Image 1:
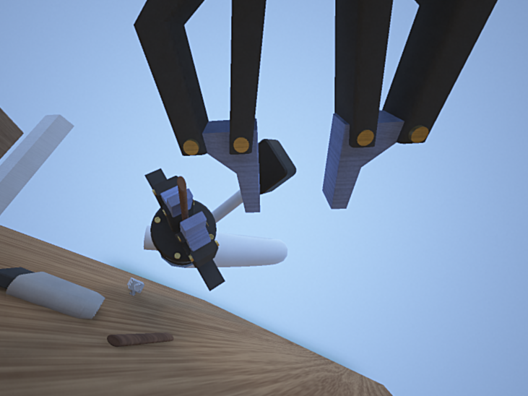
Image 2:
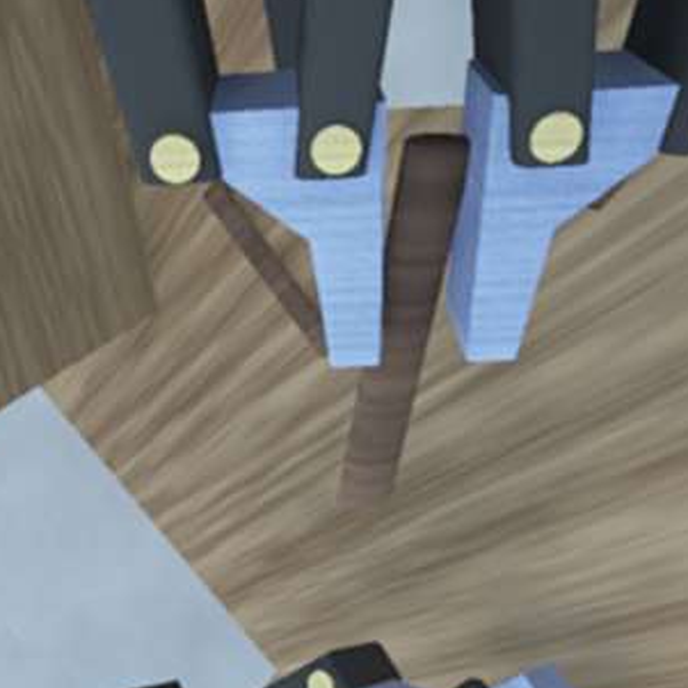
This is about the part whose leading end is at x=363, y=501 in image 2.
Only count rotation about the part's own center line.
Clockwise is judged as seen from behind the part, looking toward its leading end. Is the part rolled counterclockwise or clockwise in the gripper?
Counterclockwise
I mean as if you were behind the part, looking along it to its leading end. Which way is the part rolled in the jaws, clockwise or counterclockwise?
Counterclockwise
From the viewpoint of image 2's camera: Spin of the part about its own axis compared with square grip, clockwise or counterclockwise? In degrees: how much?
Counterclockwise, 17°
